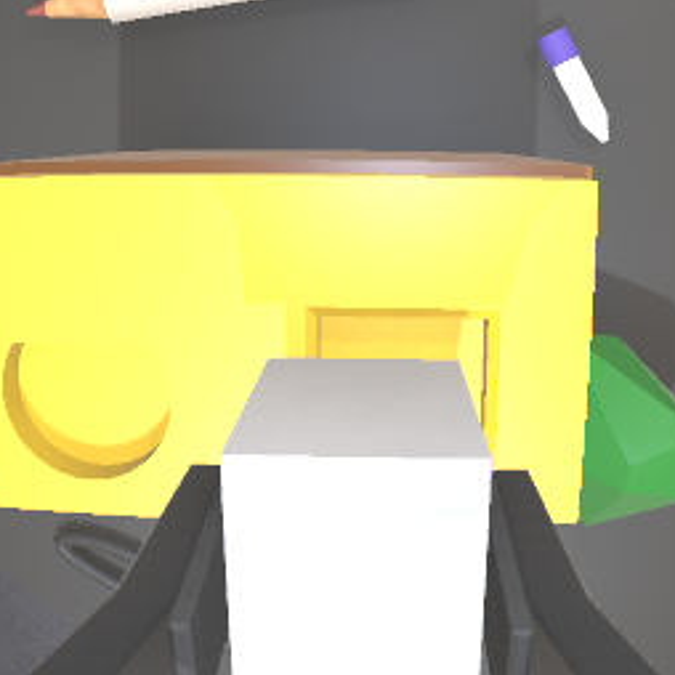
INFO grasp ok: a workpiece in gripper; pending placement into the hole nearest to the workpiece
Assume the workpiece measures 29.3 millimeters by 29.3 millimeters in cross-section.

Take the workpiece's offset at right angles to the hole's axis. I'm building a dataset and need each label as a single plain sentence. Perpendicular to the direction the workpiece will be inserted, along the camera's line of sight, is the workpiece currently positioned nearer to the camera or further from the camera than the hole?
It is positioned further from the camera.
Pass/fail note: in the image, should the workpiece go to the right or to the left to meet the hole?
To the right
